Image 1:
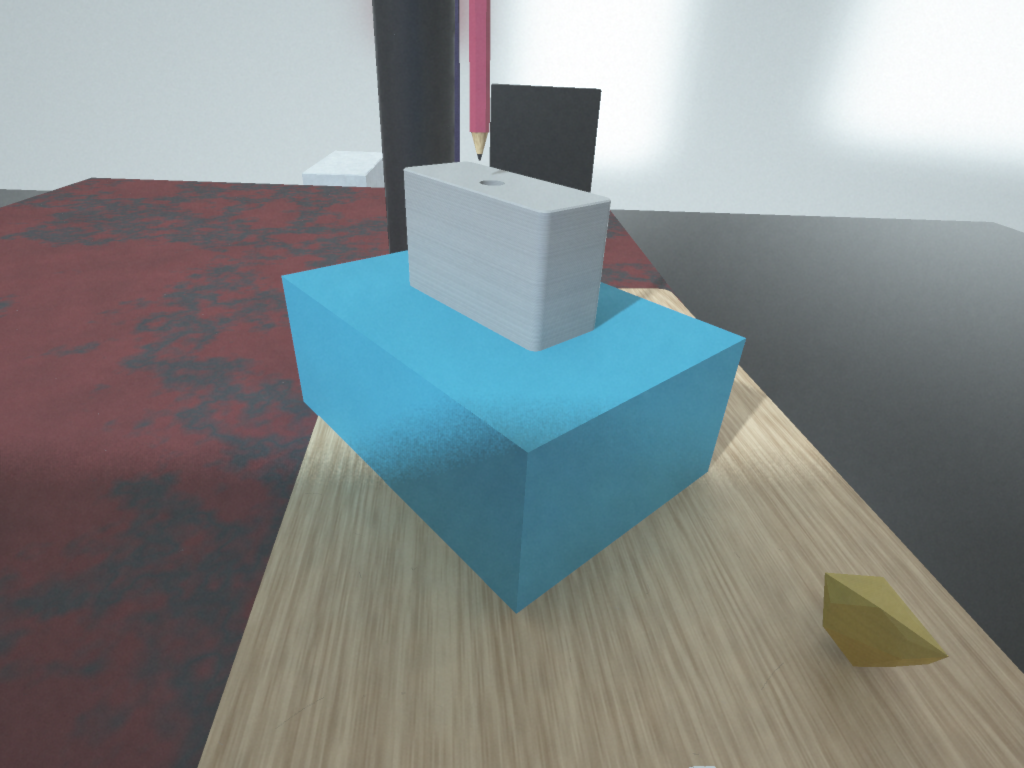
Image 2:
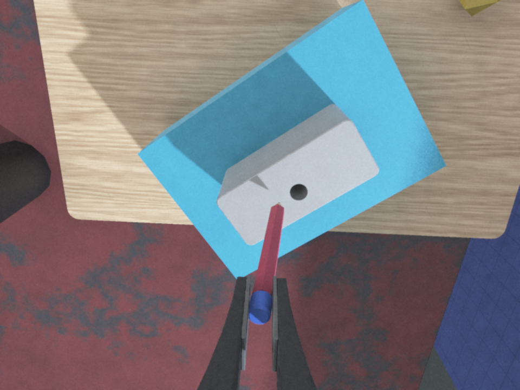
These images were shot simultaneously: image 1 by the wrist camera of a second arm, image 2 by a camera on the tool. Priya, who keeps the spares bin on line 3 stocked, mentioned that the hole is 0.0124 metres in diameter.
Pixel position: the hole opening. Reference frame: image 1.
x=492, y=182

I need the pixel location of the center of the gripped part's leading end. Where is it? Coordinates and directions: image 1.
x=479, y=160

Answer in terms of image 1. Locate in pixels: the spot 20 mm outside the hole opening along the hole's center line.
x=493, y=137

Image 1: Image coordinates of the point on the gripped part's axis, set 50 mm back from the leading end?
x=479, y=42

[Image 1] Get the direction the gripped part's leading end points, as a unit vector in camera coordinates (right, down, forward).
[-0.03, 0.90, 0.43]

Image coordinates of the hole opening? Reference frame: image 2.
x=298, y=192

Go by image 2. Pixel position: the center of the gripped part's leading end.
x=278, y=202

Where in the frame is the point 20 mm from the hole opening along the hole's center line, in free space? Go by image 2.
x=300, y=203

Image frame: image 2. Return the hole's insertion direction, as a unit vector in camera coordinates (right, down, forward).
[0.02, -0.38, 0.93]

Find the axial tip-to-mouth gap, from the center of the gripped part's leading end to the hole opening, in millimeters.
8 mm

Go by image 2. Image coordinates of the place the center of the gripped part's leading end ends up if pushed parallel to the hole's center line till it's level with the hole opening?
x=278, y=198

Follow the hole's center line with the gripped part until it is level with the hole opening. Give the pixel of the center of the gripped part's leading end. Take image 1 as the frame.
x=479, y=177

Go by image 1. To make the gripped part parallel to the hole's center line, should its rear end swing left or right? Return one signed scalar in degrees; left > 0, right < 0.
-1

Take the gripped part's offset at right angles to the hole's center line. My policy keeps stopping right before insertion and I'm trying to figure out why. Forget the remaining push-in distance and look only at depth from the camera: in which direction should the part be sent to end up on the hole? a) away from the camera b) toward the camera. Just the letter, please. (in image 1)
b

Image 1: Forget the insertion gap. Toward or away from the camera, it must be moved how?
Toward the camera

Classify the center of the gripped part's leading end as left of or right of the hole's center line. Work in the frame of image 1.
left

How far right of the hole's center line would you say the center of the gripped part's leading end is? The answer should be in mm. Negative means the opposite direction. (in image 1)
-6

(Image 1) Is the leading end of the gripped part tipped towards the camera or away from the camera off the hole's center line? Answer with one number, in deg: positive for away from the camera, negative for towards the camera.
-5
